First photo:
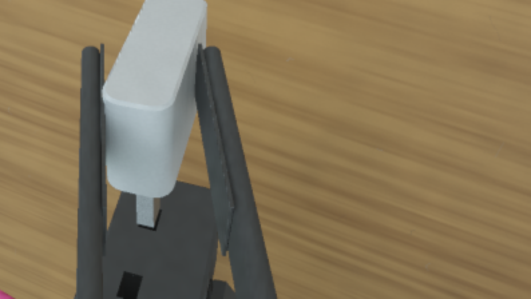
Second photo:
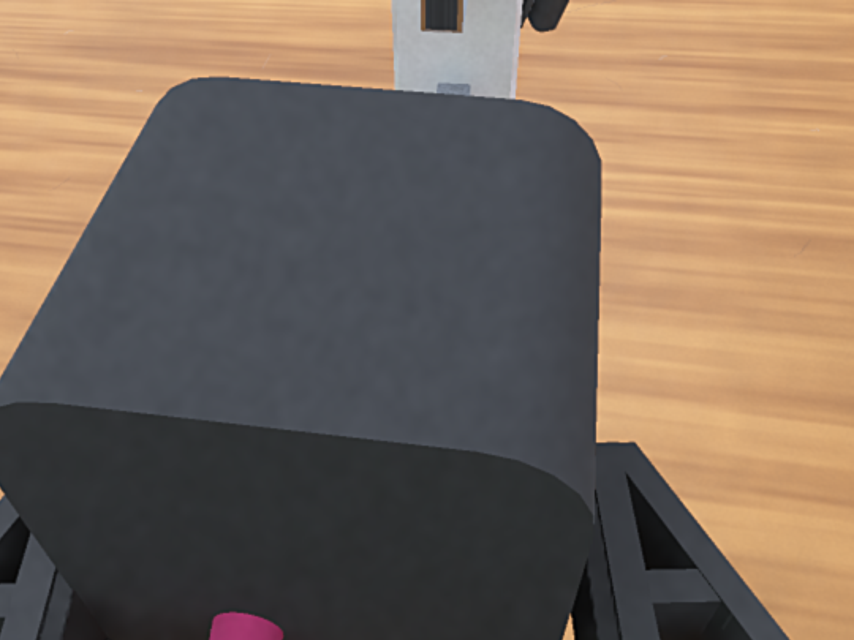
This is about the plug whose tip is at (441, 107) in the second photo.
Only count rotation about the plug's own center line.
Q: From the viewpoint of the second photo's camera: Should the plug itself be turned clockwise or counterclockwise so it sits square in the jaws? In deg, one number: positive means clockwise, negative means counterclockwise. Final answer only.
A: +19
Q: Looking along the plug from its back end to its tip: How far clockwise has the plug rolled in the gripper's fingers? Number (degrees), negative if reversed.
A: +19
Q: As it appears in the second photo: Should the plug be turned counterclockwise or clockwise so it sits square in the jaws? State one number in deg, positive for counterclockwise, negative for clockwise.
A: -19
